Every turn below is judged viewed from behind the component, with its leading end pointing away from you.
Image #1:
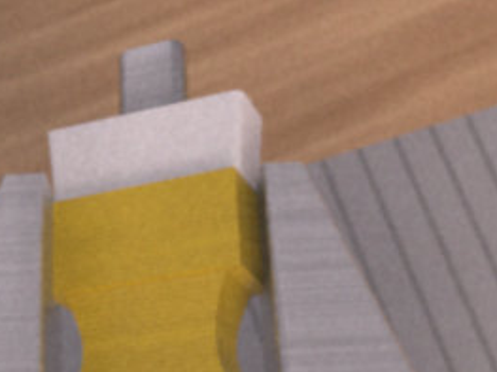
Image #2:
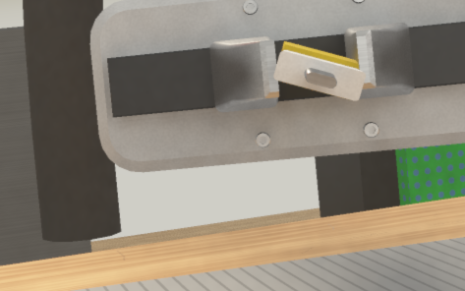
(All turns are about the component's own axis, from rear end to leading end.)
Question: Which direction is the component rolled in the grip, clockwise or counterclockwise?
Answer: counterclockwise
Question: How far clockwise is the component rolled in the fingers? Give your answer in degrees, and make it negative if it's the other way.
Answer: -21
